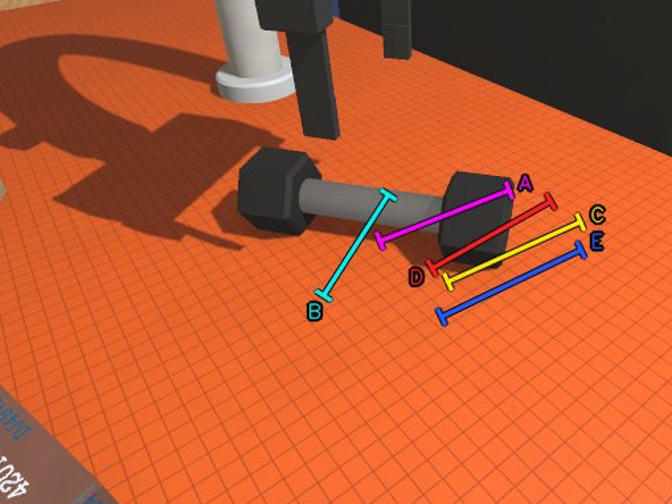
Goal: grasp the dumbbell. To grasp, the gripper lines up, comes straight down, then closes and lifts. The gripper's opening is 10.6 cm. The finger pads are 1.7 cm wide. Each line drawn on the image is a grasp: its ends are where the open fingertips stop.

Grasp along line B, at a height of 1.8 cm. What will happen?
It's held firmly, and lifts cleanly.
